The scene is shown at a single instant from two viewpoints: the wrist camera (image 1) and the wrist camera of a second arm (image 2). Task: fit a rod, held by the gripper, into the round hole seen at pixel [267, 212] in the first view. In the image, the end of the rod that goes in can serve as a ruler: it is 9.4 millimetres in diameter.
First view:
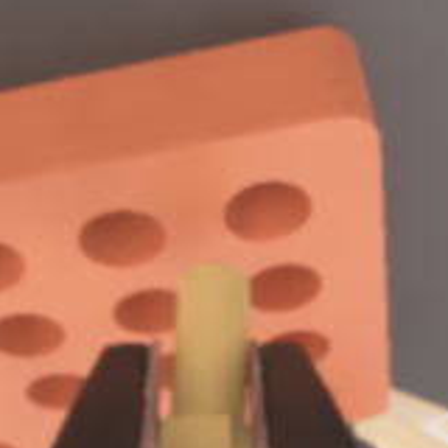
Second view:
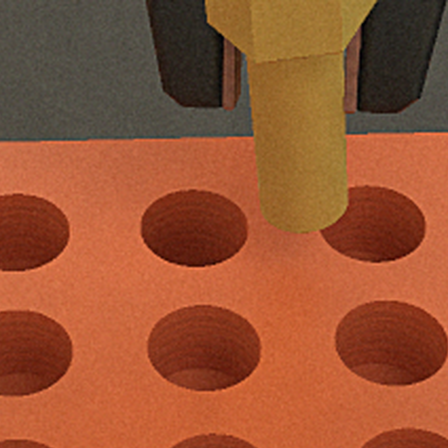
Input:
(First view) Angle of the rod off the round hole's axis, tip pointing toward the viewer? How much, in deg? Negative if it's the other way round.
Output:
-1

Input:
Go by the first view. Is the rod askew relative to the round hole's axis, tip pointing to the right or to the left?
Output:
right

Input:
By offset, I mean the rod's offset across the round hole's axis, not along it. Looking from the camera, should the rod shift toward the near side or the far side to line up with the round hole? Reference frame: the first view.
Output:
Near side

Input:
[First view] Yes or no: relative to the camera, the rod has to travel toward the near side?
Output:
Yes
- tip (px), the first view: (214, 277)
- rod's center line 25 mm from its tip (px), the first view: (206, 440)
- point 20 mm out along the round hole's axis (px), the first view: (288, 335)
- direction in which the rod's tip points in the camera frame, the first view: [0.03, -0.85, 0.53]
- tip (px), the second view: (304, 211)
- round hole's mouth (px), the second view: (371, 223)
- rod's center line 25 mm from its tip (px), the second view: (292, 14)
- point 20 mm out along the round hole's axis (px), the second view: (396, 79)
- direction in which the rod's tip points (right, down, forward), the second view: [0.13, 0.55, 0.83]
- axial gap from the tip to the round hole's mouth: 6.0 mm
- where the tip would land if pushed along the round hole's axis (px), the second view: (299, 250)
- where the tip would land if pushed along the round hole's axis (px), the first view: (210, 242)

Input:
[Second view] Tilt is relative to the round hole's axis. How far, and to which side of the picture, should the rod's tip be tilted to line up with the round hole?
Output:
8° to the left
